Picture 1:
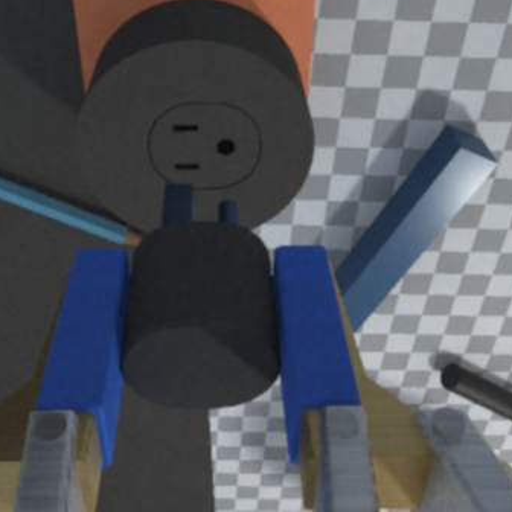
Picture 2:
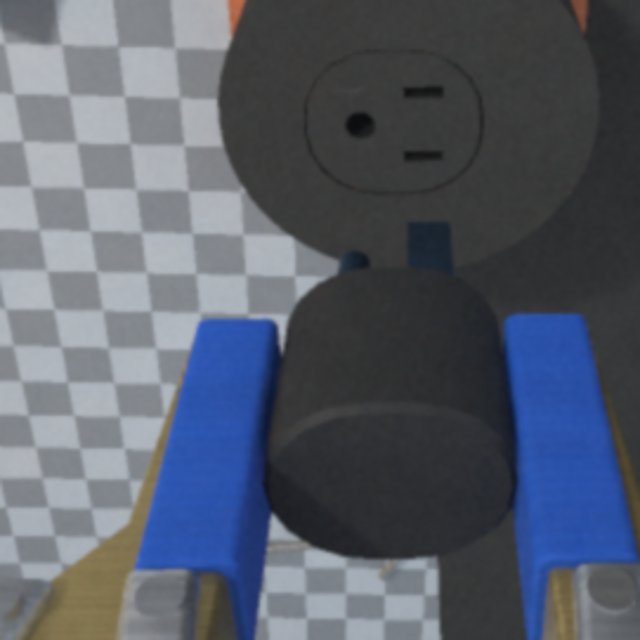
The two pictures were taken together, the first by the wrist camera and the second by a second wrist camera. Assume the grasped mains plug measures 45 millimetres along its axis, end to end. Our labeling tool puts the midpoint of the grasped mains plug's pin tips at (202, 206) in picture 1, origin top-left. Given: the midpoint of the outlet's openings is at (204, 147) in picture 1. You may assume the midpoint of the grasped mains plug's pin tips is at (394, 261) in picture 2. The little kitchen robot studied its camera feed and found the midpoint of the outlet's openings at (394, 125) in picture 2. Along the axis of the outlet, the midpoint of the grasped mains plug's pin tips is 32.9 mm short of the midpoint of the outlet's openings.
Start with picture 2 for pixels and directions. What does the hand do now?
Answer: Move the grasped mains plug 5.1 mm toward the camera. Then guide it straight in.

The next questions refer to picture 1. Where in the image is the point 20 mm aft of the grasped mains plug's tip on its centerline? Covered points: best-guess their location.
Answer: (201, 269)

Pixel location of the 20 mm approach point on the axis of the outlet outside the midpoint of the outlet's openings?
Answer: (204, 191)

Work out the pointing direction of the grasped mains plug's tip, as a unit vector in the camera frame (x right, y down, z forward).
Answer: [-0.01, -0.57, 0.82]

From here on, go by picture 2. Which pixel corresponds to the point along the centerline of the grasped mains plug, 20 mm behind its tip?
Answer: (392, 348)

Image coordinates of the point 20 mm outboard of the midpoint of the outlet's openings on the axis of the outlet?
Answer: (392, 186)

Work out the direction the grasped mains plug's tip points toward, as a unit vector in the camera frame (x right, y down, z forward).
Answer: [-0.01, -0.49, 0.87]

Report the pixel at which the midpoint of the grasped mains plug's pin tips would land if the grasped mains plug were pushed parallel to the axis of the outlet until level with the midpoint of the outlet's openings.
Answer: (396, 150)

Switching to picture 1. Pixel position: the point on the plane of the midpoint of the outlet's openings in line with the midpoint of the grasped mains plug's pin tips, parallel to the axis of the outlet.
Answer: (203, 131)

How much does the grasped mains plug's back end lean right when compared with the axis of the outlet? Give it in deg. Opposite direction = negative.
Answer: 0

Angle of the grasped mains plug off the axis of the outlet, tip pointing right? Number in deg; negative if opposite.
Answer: 0
